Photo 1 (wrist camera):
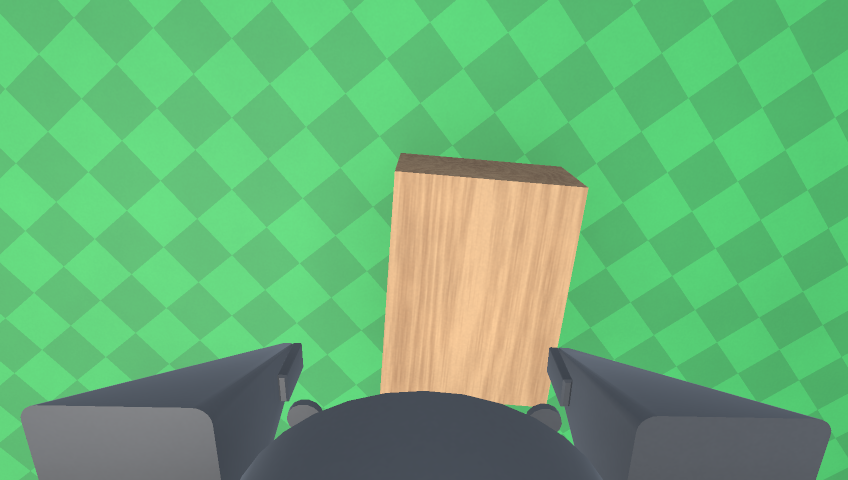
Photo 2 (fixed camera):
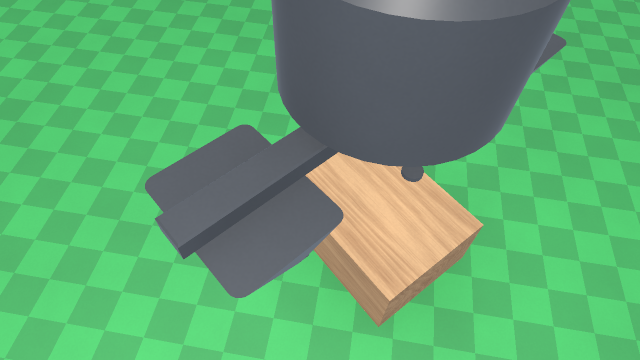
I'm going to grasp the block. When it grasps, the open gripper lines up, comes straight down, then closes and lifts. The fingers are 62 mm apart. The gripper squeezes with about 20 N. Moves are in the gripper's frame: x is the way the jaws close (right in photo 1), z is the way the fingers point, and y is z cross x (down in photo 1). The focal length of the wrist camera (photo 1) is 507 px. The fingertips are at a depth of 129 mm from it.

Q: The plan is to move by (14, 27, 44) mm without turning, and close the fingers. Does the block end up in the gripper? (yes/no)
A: yes
